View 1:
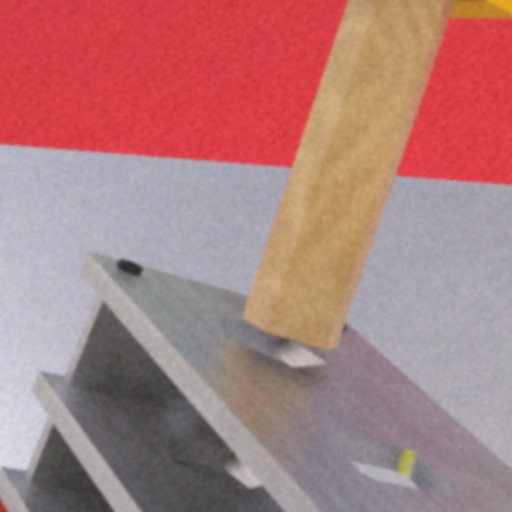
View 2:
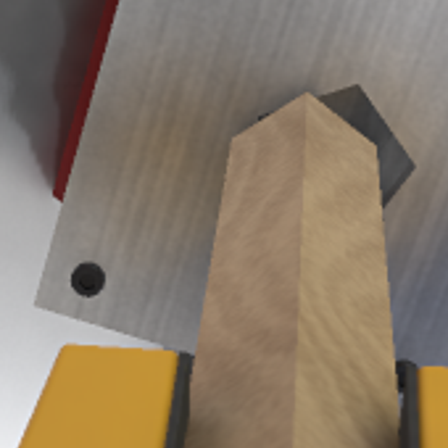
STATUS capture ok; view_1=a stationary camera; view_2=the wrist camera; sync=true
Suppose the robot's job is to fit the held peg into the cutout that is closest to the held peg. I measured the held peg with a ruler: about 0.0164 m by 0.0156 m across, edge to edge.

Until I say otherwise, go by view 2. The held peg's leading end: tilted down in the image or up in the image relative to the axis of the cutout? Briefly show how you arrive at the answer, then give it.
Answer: Leading end at [302, 164]
50 mm back along its center line: [293, 378]
If it were straight, that would be at [317, 305]
The difference has a component of 75.4 px down in the image
At about 11.33 px/mm, that's 75.4 / 11.33 = 6.7 mm
Its rear end leans asin(6.7 / 50) = 8° that way, so its leading end points up in the image
=> up
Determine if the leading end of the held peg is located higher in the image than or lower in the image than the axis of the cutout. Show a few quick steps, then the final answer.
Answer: Leading end at [302, 164], cutout at [328, 167]
Gap along the axis ≈ 2.3 mm
Pushed straight in, it lands at [302, 159]
Its miss has a component of 6.9 px up in the image
Scale that way ≈ 8.49 px/mm
Offset = 6.9 / 8.49 = 0.8 mm
=> higher
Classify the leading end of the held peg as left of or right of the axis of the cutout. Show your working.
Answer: Leading end at [302, 164], cutout at [328, 167]
Gap along the axis ≈ 2.3 mm
Pushed straight in, it lands at [302, 159]
Its miss has a component of 27.2 px left
Scale that way ≈ 8.63 px/mm
Offset = 27.2 / 8.63 = 3.2 mm
=> left
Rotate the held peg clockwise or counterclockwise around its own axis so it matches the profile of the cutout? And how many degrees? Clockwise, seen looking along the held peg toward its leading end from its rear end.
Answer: 15 degrees clockwise
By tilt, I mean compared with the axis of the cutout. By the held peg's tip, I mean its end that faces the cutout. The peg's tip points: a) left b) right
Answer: b
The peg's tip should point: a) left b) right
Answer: a
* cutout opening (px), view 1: [269, 343]
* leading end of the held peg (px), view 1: [291, 334]
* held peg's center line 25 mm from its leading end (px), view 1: [339, 192]
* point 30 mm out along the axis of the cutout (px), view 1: [339, 177]
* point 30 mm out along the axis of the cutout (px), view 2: [342, 239]
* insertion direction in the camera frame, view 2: [0.04, -0.37, 0.93]
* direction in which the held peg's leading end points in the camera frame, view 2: [0.08, -0.49, 0.87]
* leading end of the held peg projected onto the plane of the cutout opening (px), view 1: [286, 347]
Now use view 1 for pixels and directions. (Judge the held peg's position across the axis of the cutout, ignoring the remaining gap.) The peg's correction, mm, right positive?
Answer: -2.8 mm
